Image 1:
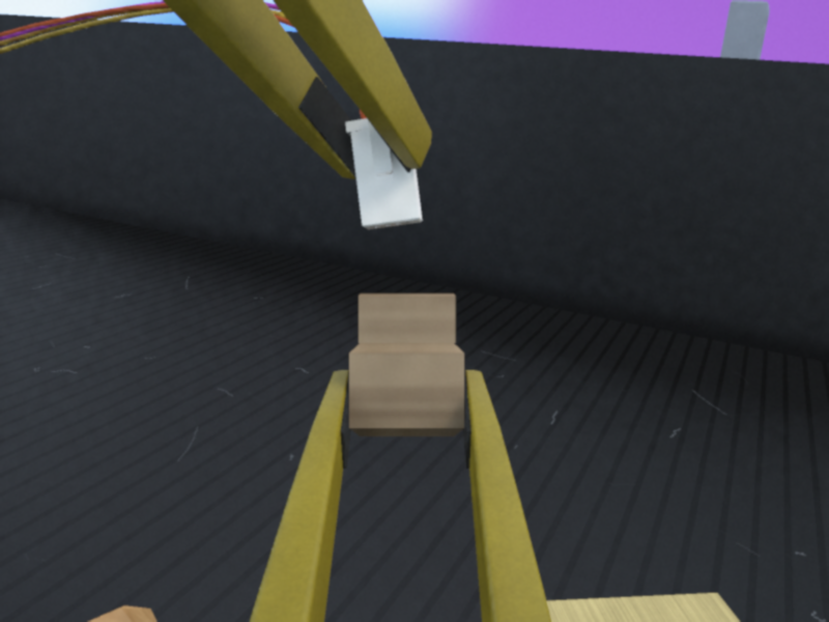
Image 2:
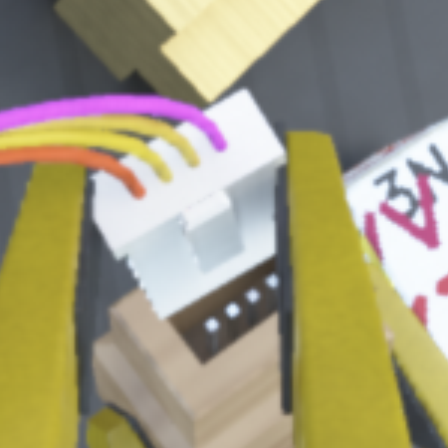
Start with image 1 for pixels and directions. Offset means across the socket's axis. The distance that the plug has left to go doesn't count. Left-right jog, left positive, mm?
-2.8 mm
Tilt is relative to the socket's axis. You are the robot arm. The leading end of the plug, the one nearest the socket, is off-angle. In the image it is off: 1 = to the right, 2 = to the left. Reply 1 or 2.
1
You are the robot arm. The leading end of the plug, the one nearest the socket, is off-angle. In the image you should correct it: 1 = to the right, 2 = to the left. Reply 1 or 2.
2
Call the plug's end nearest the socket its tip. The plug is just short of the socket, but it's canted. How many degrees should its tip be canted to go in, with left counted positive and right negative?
+7°
